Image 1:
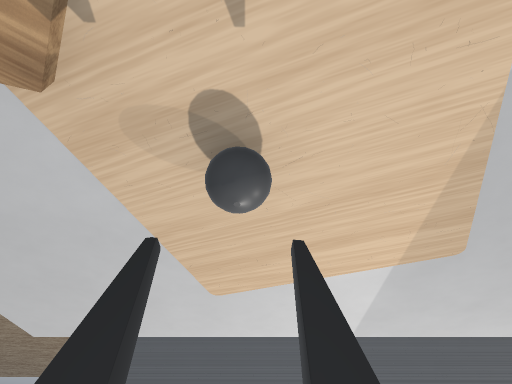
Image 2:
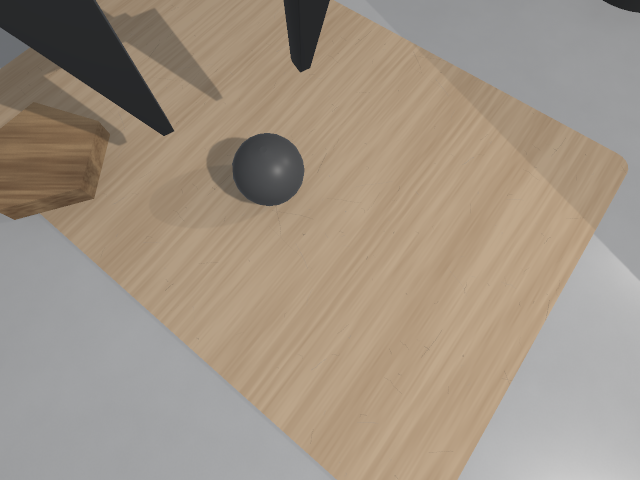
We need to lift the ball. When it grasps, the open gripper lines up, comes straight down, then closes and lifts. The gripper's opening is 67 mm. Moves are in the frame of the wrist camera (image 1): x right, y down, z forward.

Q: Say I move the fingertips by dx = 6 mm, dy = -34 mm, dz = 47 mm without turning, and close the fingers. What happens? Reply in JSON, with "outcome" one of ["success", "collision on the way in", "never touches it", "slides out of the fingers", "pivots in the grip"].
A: {"outcome": "success"}

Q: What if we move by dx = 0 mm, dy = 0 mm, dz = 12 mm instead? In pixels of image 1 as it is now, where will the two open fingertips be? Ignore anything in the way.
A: (166, 238) and (289, 240)

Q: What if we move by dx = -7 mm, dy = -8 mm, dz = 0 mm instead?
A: (145, 225) and (278, 228)

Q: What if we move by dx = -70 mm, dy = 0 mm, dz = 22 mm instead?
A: (49, 236) and (166, 238)

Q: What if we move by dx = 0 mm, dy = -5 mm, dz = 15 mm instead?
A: (168, 228) and (288, 231)
